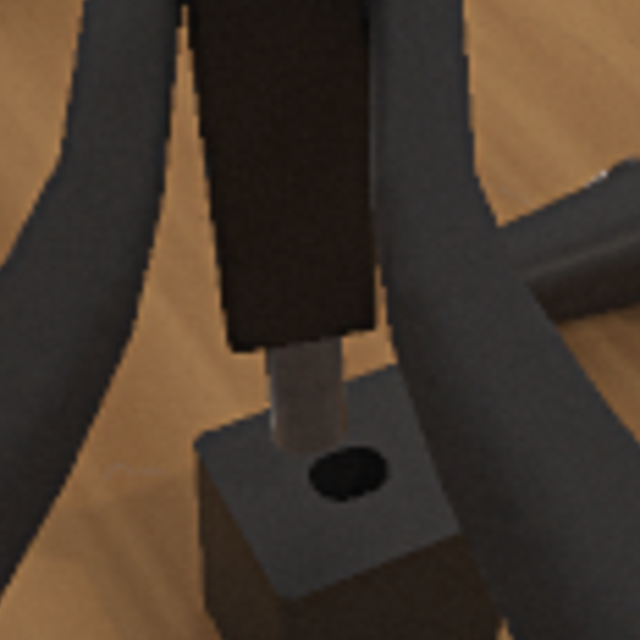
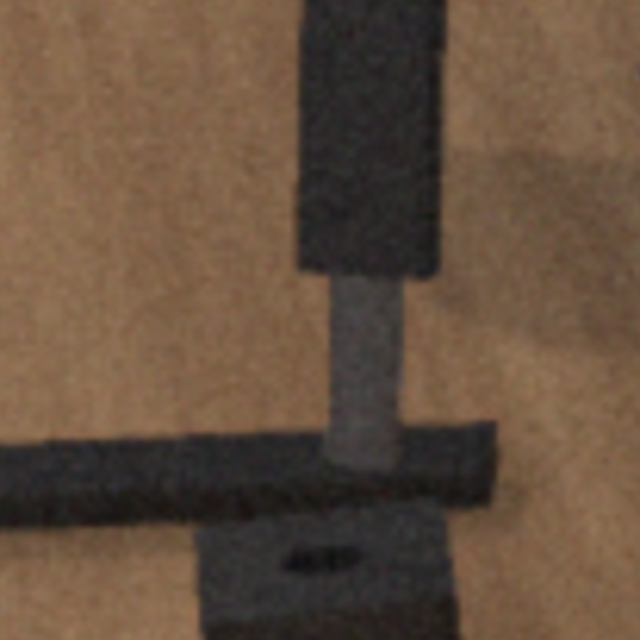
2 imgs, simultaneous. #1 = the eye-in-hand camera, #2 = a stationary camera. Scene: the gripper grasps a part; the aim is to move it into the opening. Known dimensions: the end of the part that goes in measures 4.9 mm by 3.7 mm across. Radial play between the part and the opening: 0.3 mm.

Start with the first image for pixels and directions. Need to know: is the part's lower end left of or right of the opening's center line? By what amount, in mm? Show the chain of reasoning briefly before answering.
Lower end at [310, 430], opening at [349, 473]
Gap along the axis ≈ 6.7 mm
Pushed straight in, it lands at [311, 499]
Its miss has a component of 38.6 px left
Scale that way ≈ 14.81 px/mm
Offset = 38.6 / 14.81 = 2.6 mm
So: left, 2.6 mm
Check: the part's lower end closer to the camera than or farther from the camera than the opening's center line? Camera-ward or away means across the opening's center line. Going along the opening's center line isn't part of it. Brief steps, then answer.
The first image: lower end at [310, 430], opening at [349, 473]
The second image: lower end at [363, 460], opening at [323, 560]
Let g be the gap along the axis, d the offset away from the first image's camera, and s the offset to the right in the first image
s ≈ -2.6 mm
In the first image it looks 2.7 mm out along the axis: 0.67 g + 0.75 d + 0.01 s = 2.7
In the second image it looks 6.4 mm out along the axis: 0.9 g - 0.39 d + 0.18 s = 6.4
Solving: g = 6.6 mm, d = -2.3 mm
So: closer
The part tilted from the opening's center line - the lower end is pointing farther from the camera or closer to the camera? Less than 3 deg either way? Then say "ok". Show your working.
If it were straight, the part would be seen about 43° from end-on
It's seen about 31° from end-on
Its upper end leans 43 - 31 = 12° closer to the camera, so its lower end points farther from the camera
So: farther
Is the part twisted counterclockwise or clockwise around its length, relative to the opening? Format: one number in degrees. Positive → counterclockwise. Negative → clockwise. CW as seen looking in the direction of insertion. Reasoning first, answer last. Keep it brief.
Across its lower end, its midline runs from [273, 437] to [346, 424]
Matched to the opening, that would run from [276, 446] to [343, 415]
So it's rolled about 16° clockwise
So: -16
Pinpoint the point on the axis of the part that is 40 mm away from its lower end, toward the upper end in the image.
[276, 24]
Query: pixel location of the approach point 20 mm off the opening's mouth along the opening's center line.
[349, 255]
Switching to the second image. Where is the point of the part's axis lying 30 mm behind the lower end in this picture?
[373, 24]
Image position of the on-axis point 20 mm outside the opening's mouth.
[296, 289]
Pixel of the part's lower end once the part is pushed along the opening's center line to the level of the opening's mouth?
[372, 548]
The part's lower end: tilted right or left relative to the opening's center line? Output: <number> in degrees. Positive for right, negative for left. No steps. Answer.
-6
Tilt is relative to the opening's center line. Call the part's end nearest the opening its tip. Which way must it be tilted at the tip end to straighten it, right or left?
right
